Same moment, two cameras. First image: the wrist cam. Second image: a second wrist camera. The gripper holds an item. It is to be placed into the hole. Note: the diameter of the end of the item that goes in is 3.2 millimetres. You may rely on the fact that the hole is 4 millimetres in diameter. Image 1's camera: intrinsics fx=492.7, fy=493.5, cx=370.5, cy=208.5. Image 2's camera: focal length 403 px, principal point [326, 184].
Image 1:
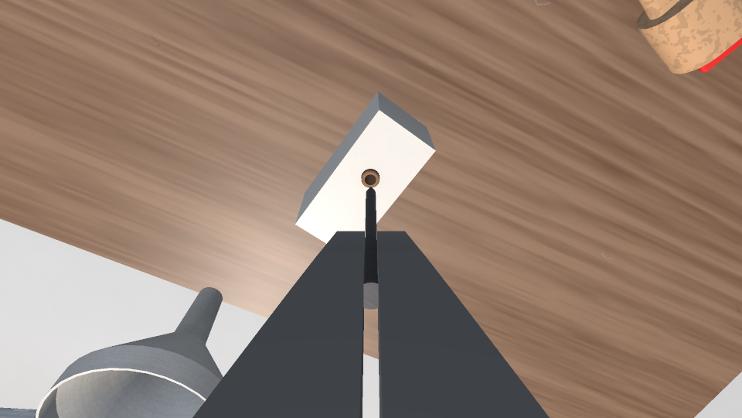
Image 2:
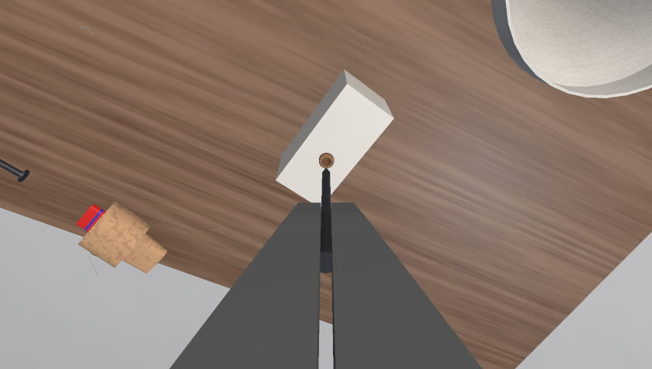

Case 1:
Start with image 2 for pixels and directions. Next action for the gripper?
It's lined up and straight, so guide it straight in.
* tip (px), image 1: [370, 187]
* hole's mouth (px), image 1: [370, 179]
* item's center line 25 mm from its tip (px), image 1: [370, 220]
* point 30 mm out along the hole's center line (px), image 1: [370, 217]
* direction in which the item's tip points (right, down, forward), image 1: [0.00, -0.42, 0.91]
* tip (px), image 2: [326, 168]
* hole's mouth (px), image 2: [326, 161]
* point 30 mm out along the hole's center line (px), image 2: [326, 195]
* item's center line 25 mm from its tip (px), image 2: [326, 197]
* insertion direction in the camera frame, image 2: [0.00, -0.45, 0.89]
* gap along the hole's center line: 6.8 mm
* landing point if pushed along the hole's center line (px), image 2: [326, 161]
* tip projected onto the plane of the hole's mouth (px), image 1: [370, 179]
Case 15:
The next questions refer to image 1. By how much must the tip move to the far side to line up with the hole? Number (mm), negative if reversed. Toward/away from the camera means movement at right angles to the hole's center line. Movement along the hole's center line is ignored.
0.0
